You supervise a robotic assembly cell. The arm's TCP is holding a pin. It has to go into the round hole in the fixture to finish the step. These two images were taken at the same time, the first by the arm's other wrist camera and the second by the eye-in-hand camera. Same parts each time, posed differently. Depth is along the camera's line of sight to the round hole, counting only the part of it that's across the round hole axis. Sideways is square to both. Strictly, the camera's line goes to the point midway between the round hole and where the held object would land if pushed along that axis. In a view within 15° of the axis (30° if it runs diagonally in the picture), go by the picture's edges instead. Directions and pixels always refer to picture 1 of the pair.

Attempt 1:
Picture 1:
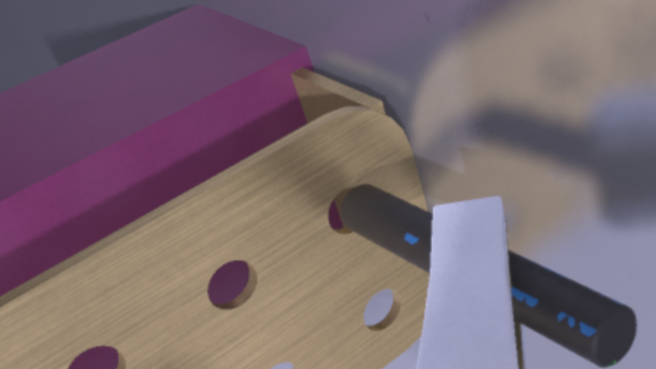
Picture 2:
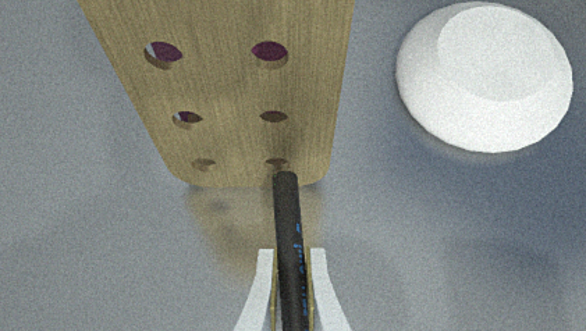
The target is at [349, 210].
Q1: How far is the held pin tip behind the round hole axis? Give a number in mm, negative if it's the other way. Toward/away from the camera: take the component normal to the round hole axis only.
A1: -2.2

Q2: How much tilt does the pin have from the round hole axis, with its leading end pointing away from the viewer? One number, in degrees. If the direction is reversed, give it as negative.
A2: 4
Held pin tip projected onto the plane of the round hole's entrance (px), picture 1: [345, 198]

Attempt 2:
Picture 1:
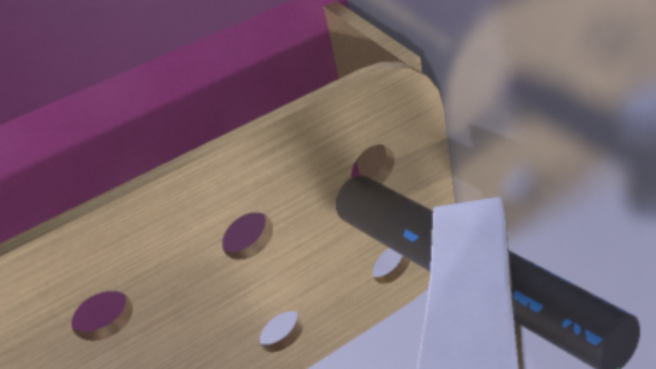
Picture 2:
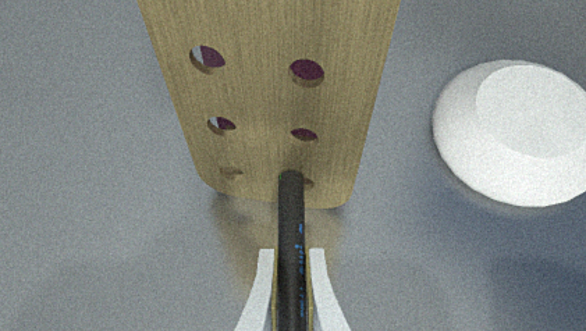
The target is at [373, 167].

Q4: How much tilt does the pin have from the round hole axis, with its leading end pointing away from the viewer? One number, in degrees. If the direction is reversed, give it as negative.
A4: 7
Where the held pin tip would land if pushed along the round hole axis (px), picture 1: [352, 196]

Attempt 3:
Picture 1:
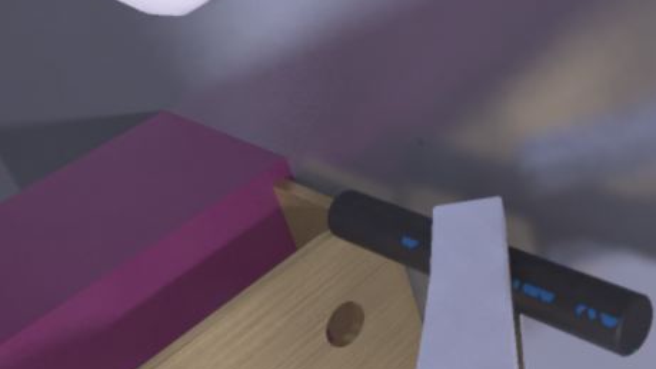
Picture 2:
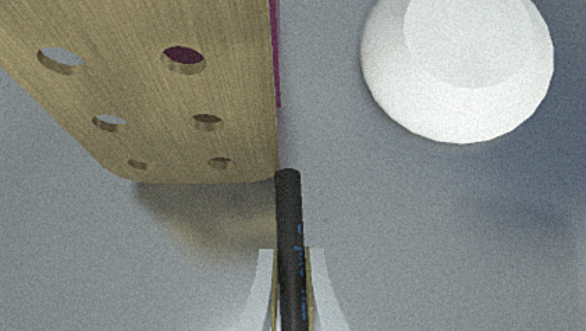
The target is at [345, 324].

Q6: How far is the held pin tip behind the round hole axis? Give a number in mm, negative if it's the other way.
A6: -13.5

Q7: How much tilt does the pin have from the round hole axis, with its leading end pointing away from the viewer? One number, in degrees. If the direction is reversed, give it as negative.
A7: 2
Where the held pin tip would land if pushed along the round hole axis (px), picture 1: [344, 213]
